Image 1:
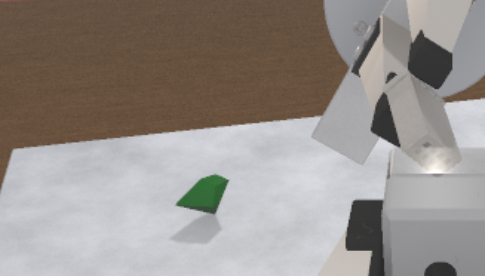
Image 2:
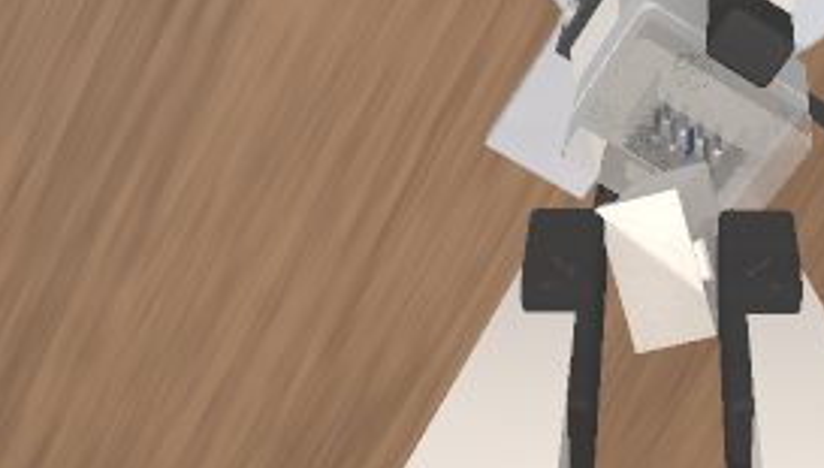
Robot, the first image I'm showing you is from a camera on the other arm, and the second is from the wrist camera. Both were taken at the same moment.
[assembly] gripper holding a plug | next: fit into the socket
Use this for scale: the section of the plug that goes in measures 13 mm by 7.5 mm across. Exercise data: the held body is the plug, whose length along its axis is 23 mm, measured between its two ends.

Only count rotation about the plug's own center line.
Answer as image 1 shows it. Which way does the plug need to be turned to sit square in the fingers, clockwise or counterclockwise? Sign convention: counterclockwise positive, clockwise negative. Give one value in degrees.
16
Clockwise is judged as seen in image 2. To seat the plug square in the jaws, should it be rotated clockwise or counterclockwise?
Clockwise
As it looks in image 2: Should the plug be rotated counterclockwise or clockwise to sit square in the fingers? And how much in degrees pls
Clockwise, 16°
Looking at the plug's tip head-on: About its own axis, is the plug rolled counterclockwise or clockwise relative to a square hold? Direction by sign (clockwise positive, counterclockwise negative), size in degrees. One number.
16
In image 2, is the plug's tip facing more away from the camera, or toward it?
Away
